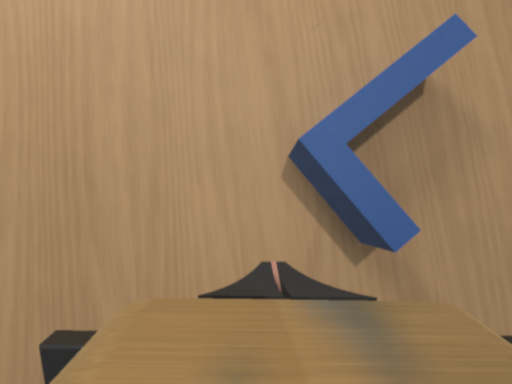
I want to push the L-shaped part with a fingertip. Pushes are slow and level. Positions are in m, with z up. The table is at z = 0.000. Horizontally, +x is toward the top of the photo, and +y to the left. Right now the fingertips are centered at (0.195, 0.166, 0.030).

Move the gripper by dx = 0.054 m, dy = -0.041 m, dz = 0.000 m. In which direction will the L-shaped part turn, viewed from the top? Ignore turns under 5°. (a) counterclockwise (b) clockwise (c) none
c

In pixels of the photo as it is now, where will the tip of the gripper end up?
(349, 168)

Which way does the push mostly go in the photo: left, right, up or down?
up

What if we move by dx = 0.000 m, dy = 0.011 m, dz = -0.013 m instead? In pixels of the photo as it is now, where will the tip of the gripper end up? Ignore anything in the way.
(251, 266)

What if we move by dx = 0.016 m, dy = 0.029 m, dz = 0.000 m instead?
(216, 241)
